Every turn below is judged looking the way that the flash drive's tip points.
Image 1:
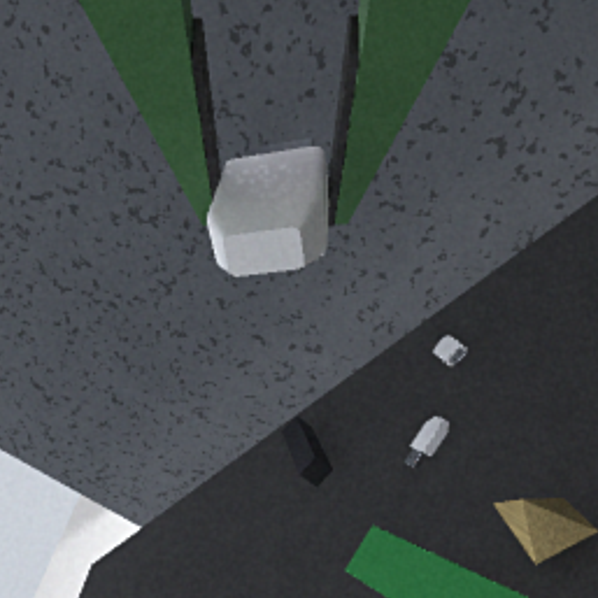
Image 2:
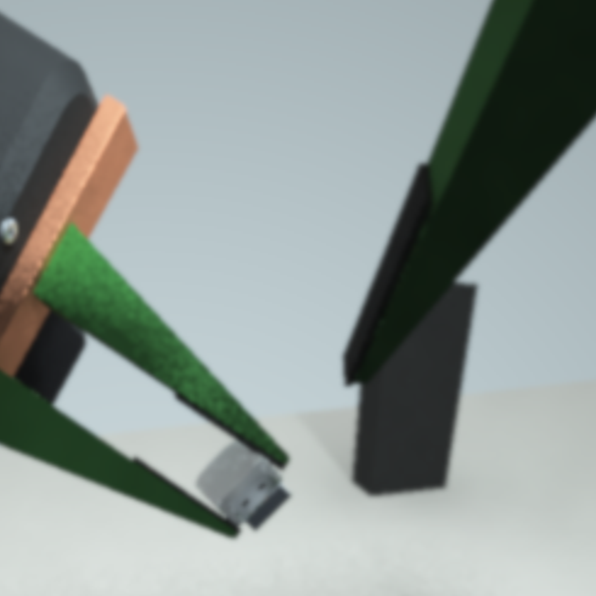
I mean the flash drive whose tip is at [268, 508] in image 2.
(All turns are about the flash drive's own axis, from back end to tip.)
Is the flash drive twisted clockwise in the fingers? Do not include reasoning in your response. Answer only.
no
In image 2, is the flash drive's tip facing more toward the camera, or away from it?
toward
